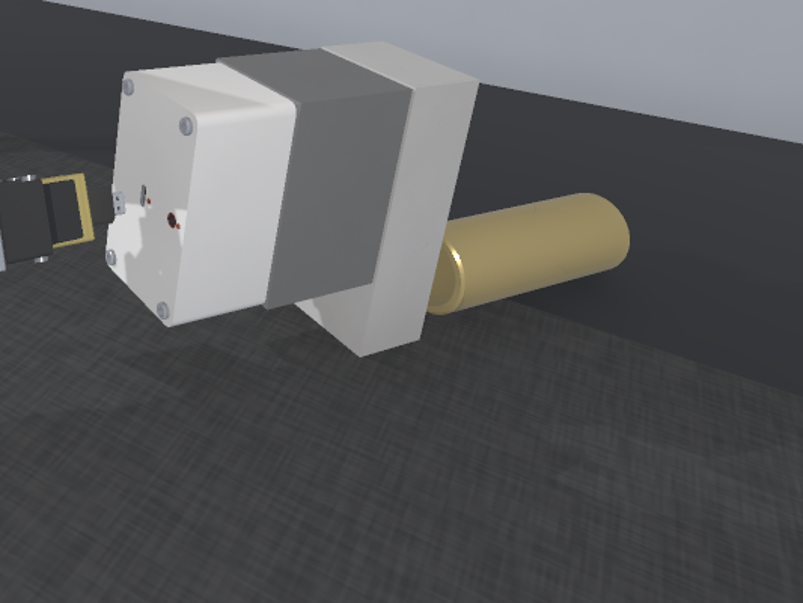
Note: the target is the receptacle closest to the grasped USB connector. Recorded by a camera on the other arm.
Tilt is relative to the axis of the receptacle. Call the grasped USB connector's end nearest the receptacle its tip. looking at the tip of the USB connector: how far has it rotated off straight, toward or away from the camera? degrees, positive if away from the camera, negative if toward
+8°

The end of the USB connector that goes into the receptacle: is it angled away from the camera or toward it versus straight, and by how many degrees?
Away from the camera, 8°

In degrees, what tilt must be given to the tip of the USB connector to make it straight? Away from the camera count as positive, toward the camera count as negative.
-8°

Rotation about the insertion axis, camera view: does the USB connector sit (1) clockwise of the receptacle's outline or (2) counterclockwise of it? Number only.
2

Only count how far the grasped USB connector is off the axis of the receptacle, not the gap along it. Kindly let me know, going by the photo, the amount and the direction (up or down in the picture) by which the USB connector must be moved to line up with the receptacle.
Up, 1 mm

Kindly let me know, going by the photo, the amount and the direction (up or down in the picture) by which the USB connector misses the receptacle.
Down, 1 mm

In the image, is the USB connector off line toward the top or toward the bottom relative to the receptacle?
Toward the bottom
